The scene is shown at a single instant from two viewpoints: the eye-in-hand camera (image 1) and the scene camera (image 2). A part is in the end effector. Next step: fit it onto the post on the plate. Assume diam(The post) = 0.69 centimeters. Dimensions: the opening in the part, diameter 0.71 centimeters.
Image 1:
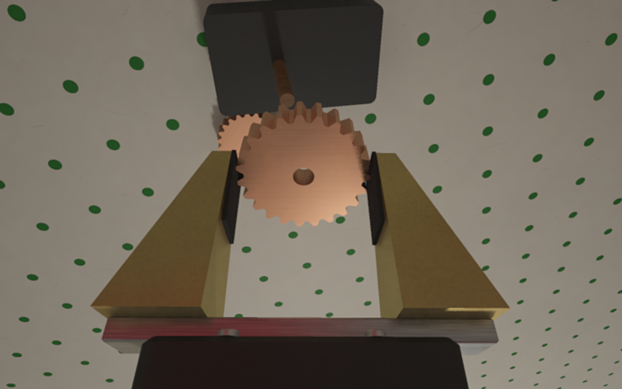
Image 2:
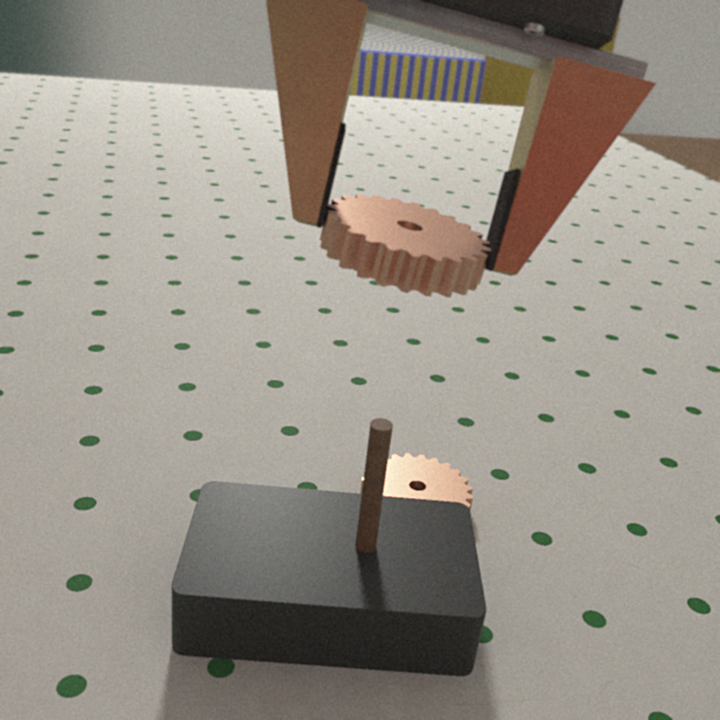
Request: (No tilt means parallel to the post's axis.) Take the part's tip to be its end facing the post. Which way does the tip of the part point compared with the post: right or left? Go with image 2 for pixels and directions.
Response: Left
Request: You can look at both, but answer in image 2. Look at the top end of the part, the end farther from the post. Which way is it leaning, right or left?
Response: Right
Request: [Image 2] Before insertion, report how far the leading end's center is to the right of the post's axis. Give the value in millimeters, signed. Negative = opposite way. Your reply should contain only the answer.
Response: -0.8
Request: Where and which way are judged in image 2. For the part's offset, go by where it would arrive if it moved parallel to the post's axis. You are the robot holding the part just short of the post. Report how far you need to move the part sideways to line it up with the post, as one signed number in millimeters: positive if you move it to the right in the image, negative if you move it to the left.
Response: +0.8 mm
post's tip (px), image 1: [287, 100]
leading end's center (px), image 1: [303, 160]
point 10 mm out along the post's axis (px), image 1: [289, 110]
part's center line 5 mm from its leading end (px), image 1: [303, 168]
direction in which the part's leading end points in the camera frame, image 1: [-0.01, -0.61, 0.79]
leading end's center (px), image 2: [400, 259]
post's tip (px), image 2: [381, 424]
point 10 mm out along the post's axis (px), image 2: [385, 395]
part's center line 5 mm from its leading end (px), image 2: [405, 242]
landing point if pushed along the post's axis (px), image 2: [378, 425]
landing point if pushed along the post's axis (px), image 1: [288, 99]
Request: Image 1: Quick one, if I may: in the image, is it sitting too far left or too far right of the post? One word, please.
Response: right
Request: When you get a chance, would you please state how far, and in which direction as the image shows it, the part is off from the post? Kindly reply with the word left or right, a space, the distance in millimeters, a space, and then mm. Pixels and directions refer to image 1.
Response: right 0.9 mm
